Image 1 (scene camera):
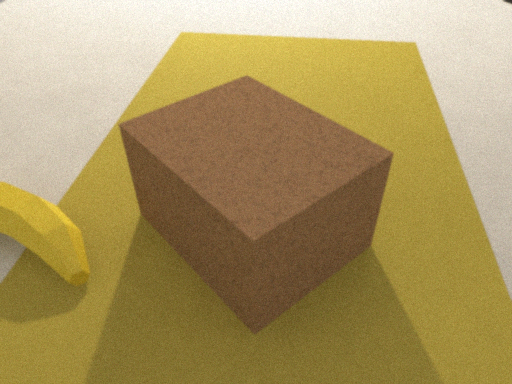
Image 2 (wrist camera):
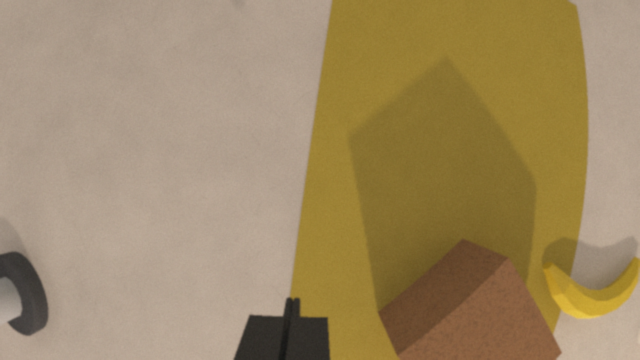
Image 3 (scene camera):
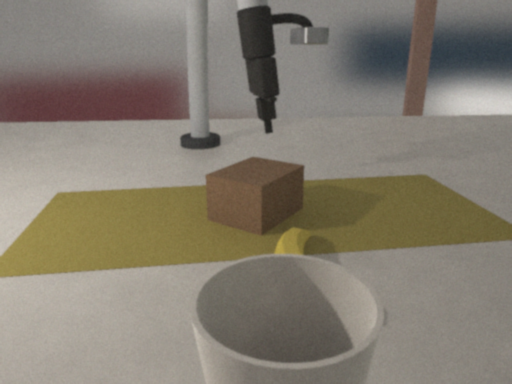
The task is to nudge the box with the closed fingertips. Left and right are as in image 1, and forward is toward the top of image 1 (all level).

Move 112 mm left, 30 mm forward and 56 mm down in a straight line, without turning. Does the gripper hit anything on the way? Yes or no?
Yes
